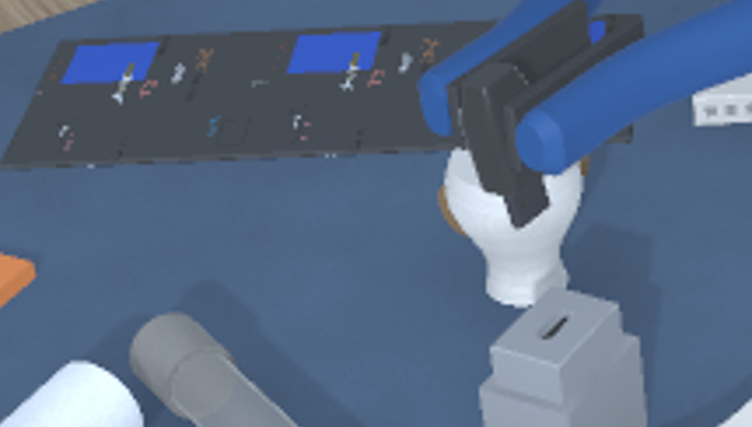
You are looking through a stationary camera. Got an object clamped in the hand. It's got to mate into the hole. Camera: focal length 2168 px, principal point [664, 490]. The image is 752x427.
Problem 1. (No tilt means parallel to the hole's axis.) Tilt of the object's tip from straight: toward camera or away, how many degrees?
Toward, 5°

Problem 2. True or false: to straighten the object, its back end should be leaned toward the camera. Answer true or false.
true

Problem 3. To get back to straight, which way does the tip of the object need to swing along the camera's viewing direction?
Away from the camera

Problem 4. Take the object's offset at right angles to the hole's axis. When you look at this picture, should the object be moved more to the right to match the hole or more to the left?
right

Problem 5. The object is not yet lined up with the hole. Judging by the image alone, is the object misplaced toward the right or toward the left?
Toward the left

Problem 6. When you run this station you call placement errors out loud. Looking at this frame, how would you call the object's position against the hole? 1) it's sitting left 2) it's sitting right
1

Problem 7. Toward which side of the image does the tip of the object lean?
Right

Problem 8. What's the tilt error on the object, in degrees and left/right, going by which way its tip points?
9° right

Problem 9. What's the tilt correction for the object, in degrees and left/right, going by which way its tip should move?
9° left
